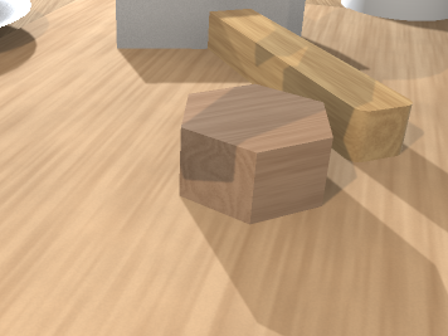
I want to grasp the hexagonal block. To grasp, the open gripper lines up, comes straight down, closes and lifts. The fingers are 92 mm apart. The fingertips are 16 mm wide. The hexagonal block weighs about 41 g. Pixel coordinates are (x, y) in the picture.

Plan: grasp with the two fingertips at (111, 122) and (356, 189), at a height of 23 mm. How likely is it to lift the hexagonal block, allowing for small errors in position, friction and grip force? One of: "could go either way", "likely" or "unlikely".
could go either way
